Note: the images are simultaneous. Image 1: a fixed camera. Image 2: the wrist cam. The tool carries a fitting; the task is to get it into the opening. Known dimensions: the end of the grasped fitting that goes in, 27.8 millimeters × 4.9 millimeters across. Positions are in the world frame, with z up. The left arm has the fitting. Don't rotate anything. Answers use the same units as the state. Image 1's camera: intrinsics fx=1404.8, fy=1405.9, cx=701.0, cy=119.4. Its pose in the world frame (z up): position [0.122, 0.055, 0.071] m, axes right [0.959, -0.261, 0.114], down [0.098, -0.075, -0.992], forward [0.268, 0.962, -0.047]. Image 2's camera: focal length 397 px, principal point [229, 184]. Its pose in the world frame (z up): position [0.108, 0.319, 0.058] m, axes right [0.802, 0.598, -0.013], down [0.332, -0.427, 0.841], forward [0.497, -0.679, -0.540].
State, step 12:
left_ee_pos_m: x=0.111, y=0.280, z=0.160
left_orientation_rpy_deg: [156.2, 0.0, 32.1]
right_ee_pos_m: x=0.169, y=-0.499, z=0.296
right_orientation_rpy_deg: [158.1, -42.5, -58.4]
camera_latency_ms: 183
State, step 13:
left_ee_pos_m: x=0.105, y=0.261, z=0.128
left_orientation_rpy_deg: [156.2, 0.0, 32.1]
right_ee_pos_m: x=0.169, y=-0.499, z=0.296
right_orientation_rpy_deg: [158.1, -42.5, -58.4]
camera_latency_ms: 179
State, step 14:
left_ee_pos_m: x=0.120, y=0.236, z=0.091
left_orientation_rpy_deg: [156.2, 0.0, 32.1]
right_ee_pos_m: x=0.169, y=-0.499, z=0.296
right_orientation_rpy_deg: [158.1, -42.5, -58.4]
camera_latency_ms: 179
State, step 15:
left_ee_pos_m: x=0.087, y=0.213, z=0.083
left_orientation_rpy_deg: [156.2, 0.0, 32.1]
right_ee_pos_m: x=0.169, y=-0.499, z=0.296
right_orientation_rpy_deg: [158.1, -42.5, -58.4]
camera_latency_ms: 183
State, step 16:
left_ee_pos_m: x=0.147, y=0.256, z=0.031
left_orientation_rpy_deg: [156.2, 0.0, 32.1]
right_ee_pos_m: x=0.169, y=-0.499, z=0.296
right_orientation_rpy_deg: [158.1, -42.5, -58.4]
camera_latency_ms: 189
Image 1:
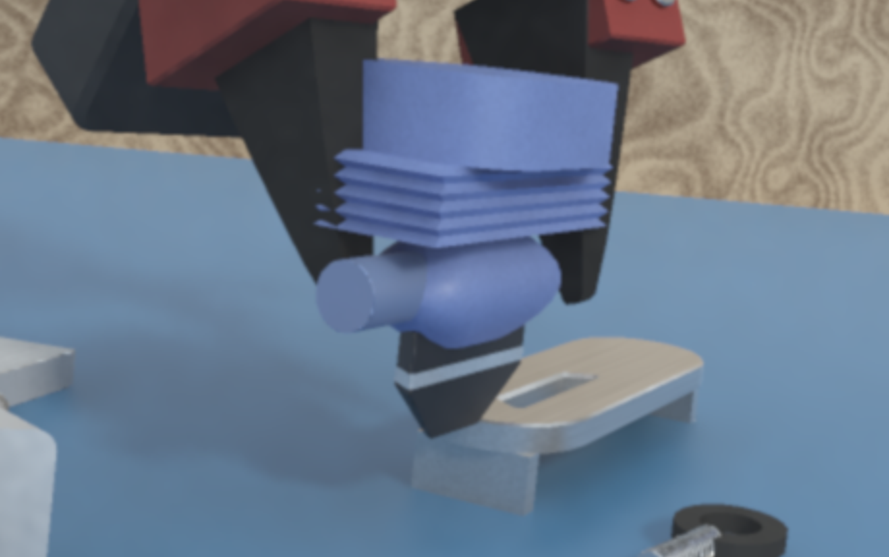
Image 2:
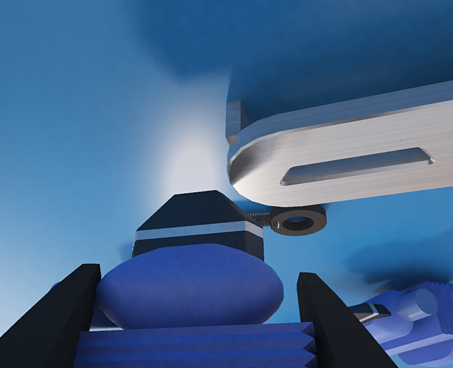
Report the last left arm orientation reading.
[156.2, 0.0, 32.1]
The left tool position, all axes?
x=0.147, y=0.256, z=0.031
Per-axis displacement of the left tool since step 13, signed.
x=0.042, y=-0.005, z=-0.097
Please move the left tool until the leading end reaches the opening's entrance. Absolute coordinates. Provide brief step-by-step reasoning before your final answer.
Now at x=0.147, y=0.256, z=0.031
Move by x=0.018, y=0.027, z=0.000
x: 0.147 + 0.018 = 0.165
y: 0.256 + 0.027 = 0.283
z: 0.031 + 0.000 = 0.031
So: x=0.165, y=0.283, z=0.031
